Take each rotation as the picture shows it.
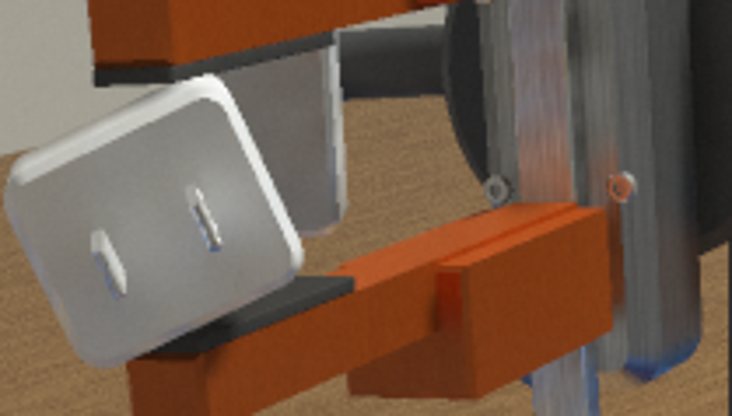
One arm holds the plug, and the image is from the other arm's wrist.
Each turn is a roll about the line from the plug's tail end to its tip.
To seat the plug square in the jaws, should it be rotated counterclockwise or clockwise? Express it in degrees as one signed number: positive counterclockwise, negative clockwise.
-20
